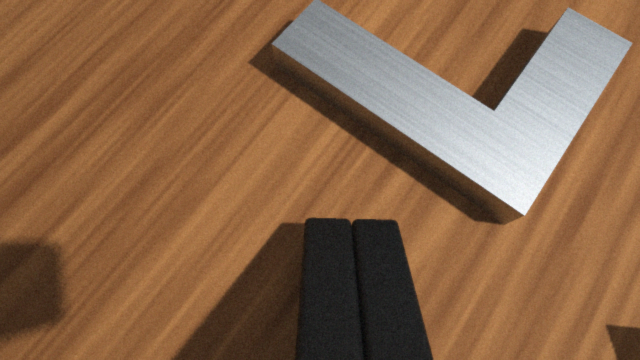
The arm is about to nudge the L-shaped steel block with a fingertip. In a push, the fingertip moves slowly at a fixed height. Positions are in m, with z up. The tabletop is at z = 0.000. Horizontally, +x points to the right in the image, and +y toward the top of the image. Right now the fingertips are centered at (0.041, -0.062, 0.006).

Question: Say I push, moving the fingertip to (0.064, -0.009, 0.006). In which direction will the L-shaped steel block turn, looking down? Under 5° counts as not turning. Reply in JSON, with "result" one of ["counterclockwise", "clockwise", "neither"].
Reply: {"result": "clockwise"}

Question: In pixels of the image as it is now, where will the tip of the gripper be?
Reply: (410, 85)

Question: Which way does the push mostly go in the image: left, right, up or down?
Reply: up

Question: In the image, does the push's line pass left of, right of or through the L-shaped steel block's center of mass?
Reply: Left of it
